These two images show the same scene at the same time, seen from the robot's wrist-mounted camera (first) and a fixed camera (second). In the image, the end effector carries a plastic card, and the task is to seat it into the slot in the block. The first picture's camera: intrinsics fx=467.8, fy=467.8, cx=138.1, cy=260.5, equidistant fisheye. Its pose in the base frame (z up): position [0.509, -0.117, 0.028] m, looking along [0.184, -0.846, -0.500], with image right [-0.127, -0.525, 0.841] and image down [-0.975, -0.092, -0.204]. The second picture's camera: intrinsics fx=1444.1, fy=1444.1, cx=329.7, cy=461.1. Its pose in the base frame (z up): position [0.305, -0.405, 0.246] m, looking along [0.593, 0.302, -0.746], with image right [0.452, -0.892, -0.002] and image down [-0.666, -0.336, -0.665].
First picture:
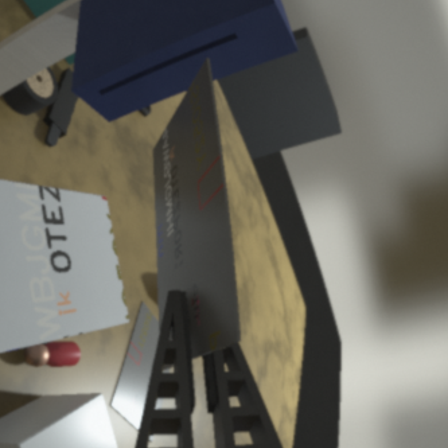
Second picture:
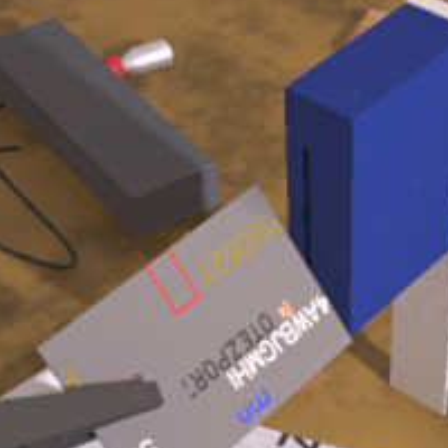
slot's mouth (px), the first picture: [163, 64]
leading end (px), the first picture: [177, 108]
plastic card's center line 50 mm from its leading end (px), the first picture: [187, 239]
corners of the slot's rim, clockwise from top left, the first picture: [97, 91], [235, 33], [238, 38], [101, 95]
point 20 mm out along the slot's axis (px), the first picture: [166, 107]
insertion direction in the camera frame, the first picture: [-0.01, -0.93, 0.36]
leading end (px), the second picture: [304, 263]
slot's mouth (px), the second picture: [306, 224]
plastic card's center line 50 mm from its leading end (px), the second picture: [189, 358]
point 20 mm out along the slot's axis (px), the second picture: [263, 259]
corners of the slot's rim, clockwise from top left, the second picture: [301, 145], [309, 149], [311, 297], [304, 293]
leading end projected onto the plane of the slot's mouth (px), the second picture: [333, 241]
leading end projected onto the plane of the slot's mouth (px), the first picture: [175, 81]

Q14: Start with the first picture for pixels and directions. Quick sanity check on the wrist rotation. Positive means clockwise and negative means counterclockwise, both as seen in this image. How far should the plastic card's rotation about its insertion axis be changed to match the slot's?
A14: 41°

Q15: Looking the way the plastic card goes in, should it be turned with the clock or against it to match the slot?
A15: With it

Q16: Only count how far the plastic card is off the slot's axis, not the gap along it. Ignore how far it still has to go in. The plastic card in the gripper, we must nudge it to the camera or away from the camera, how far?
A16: To the camera, 9 mm.

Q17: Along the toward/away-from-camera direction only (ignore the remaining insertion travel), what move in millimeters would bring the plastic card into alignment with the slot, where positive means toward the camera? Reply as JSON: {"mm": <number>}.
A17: {"mm": 9}

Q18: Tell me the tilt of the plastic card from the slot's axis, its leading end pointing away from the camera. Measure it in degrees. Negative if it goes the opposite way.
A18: 0

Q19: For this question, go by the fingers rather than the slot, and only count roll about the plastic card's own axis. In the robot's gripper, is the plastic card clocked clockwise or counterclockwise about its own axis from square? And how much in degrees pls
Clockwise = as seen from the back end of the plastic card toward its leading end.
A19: clockwise, 15°

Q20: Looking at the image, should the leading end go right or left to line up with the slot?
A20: left
